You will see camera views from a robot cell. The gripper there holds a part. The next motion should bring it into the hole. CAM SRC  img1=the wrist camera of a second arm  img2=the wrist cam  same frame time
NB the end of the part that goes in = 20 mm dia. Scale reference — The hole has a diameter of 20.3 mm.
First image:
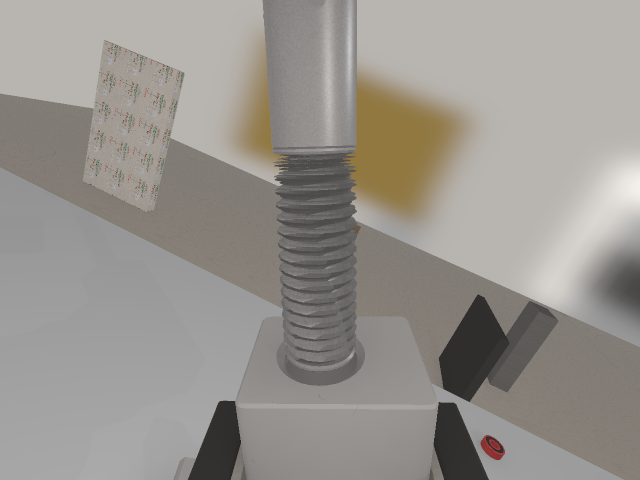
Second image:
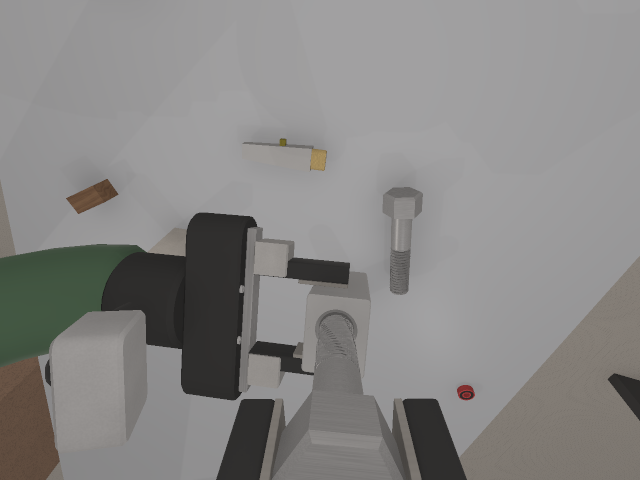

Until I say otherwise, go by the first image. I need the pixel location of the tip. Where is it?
[320, 350]

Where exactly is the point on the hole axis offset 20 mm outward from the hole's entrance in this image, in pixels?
[318, 288]

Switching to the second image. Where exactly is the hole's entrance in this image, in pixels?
[336, 330]

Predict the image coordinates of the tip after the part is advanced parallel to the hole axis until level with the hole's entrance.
[336, 330]

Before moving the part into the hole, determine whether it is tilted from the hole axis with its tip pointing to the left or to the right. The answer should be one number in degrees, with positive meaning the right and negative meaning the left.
-4

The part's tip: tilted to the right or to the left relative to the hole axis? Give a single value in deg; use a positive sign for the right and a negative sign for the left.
-4

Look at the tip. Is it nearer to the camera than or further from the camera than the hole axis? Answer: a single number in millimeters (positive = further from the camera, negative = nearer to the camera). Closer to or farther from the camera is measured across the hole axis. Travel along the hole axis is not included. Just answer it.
0

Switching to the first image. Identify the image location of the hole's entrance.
[320, 352]

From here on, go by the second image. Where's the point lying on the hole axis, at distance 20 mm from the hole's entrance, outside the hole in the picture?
[333, 344]

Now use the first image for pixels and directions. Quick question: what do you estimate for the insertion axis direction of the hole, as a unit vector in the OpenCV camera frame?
[0.03, 0.94, 0.34]

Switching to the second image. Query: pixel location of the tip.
[335, 330]

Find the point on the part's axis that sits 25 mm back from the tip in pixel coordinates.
[336, 349]

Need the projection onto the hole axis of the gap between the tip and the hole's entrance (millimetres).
1

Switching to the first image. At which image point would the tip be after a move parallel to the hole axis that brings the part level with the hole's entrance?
[320, 352]

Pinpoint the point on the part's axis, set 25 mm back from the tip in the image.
[317, 264]

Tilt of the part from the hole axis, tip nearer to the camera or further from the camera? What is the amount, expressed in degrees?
4° nearer

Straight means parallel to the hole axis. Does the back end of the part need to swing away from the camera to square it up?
No
